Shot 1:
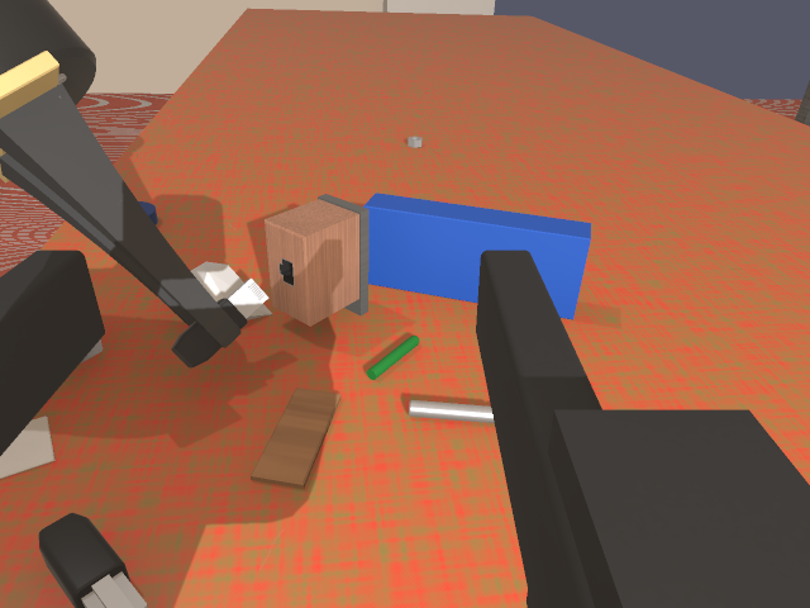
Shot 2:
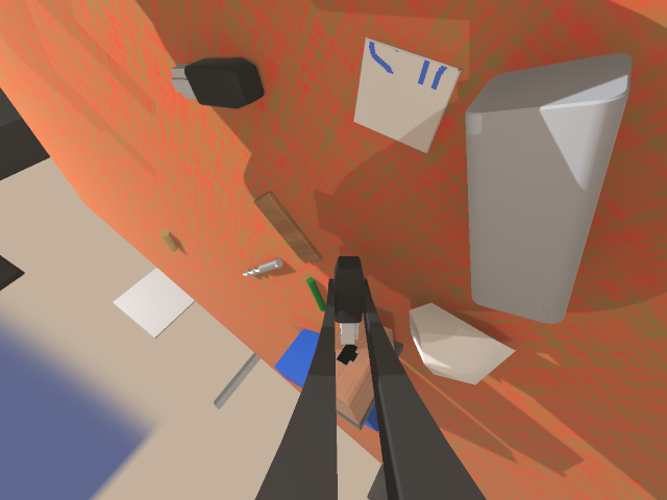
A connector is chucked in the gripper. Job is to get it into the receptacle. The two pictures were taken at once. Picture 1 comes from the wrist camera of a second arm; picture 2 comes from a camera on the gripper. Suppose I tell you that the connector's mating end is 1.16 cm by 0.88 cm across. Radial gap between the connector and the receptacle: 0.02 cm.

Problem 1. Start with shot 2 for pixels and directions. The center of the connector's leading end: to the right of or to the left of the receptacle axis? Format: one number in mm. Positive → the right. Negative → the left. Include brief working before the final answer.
Tip at (346, 336), receptacle at (347, 353)
Gap along the axis ≈ 16.4 mm
Pushed straight in, it lands at (351, 351)
Its miss has a component of 5.1 px to the right
Scale that way ≈ 1.8 px/mm
Offset = 5.1 / 1.8 = 2.8 mm
=> 2.8
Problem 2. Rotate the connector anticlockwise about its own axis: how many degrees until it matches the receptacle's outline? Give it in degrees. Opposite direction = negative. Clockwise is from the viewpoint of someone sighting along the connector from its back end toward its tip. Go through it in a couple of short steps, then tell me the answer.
Across its tip, its midline runs from (338, 336) to (355, 336)
Matched to the receptacle, that would run from (339, 332) to (354, 340)
So it's rolled about 36° anticlockwise
=> -36
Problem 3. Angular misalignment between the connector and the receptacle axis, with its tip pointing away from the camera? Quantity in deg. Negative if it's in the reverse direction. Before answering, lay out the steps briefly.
Tip at (346, 336)
30 mm back along its center line: (348, 288)
If it were straight, that would be at (335, 302)
The difference has a component of 11.6 px further from the camera
At about 1.75 px/mm, that's 11.6 / 1.75 = 6.6 mm
Its back end leans asin(6.6 / 30) = 13° that way, so its tip points nearer to the camera
=> -13
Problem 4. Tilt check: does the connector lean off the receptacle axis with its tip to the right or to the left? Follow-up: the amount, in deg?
16 degrees left
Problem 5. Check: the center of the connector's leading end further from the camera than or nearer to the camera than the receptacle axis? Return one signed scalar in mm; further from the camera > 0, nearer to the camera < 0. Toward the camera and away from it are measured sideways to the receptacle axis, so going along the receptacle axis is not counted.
0.2
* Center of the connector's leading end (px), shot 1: (258, 288)
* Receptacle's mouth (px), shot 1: (288, 272)
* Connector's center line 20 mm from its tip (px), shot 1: (225, 318)
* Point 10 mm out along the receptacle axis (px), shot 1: (271, 280)
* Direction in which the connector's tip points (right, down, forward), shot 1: [0.60, -0.66, 0.45]
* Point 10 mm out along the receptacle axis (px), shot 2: (344, 344)
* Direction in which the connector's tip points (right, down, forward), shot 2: [0.00, 0.89, 0.46]
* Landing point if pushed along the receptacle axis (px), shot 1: (286, 275)
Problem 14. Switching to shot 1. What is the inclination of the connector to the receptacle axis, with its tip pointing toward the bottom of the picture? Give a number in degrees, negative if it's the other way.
-16
